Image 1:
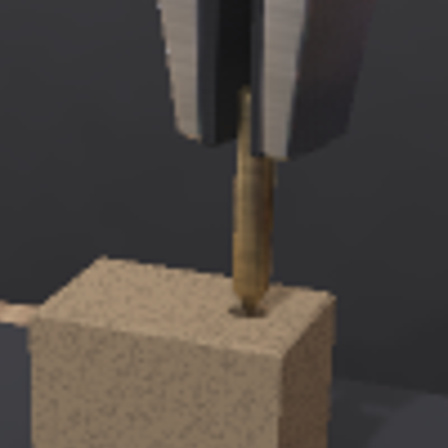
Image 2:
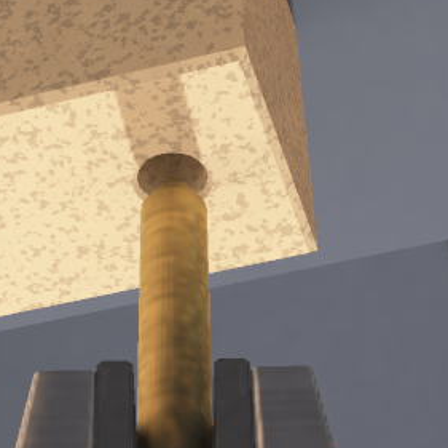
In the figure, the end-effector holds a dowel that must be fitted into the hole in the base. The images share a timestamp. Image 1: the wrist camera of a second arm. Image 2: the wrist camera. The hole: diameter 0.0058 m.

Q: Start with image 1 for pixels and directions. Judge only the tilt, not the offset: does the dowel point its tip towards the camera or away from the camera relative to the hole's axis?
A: Towards
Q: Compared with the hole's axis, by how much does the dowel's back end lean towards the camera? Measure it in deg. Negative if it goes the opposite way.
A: -2
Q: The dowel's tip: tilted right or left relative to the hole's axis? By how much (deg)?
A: Left, 1°
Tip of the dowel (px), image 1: (249,308)
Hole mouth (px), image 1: (248,309)
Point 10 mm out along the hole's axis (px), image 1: (250,243)
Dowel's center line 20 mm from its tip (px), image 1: (255,171)
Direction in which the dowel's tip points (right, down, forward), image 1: [-0.03, 0.89, 0.46]
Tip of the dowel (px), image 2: (173,182)
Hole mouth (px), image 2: (172,181)
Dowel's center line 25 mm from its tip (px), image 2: (174,436)
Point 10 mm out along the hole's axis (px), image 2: (173,275)
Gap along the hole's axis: 0.02 cm
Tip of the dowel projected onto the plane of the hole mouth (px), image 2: (173,180)
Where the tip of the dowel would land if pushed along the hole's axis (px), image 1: (249,310)
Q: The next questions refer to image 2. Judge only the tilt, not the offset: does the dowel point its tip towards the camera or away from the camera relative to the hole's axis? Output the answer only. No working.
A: Away
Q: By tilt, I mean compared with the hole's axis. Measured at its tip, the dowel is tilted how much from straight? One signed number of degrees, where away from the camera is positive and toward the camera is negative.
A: +2°
